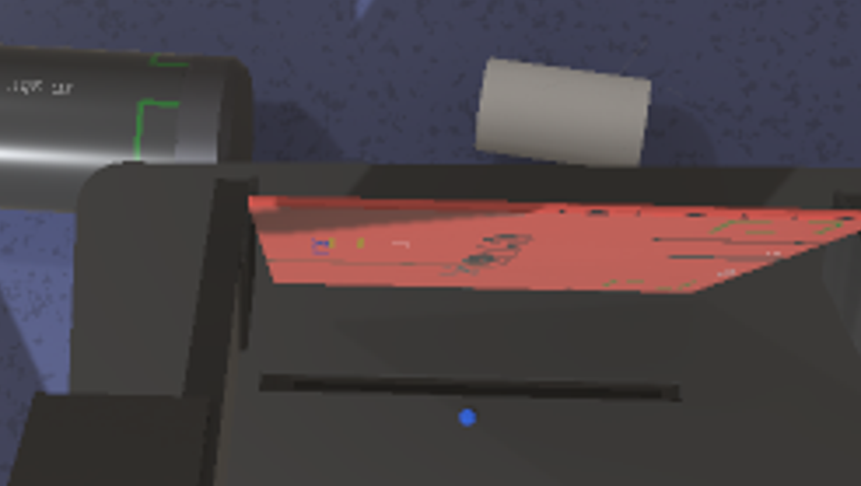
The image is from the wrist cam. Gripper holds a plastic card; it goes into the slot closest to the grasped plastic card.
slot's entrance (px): (468, 386)
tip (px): (480, 284)
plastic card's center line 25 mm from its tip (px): (498, 268)
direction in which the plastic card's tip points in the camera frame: [0.03, 0.12, 0.99]
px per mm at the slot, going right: 7.6
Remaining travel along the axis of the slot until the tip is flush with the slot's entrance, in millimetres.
Can't tell exactly from nearly end-on: about 1 to 27 mm. A look from the side would settle it.
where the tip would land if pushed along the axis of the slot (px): (481, 287)
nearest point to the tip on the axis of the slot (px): (466, 385)
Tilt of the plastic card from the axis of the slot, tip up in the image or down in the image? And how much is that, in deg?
0 degrees
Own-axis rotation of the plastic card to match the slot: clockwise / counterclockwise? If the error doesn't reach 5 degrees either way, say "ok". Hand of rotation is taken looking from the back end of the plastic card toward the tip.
ok
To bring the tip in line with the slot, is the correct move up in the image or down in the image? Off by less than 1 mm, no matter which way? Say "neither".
down
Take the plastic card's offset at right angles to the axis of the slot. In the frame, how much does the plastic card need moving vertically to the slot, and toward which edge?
13.0 mm, toward the bottom edge
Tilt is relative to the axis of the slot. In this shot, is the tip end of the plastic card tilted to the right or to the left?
It's tilted to the left.
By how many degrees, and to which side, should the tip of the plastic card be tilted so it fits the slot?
6° to the right
